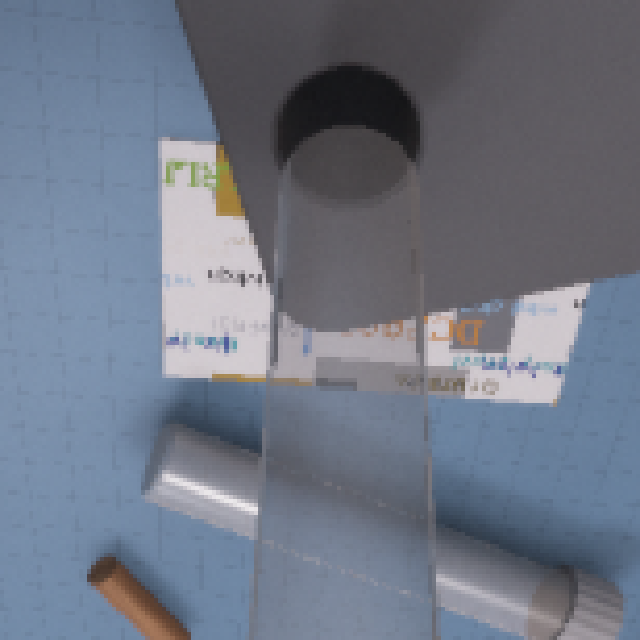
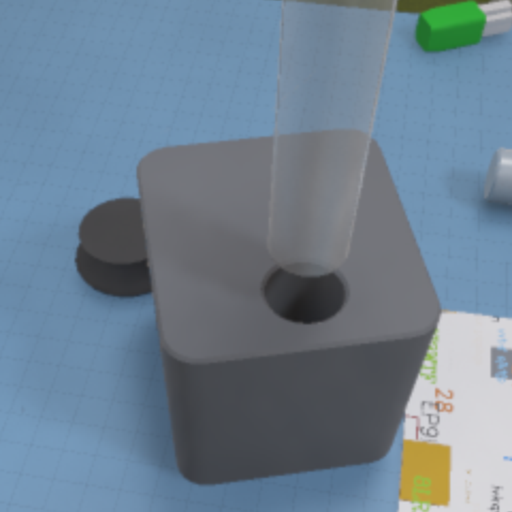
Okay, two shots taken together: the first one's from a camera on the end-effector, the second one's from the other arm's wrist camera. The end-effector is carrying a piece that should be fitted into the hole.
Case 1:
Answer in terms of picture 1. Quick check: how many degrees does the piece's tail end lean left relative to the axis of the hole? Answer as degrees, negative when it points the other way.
1
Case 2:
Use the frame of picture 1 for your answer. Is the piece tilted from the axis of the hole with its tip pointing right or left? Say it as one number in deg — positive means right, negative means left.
1
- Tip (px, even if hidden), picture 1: (349, 187)
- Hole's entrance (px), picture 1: (348, 139)
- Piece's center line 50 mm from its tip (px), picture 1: (346, 443)
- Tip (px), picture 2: (307, 249)
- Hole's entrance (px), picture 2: (305, 289)
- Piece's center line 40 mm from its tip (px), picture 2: (329, 78)
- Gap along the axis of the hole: 12.8 mm
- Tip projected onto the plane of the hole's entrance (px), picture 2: (302, 289)
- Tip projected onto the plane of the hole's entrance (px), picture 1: (349, 136)
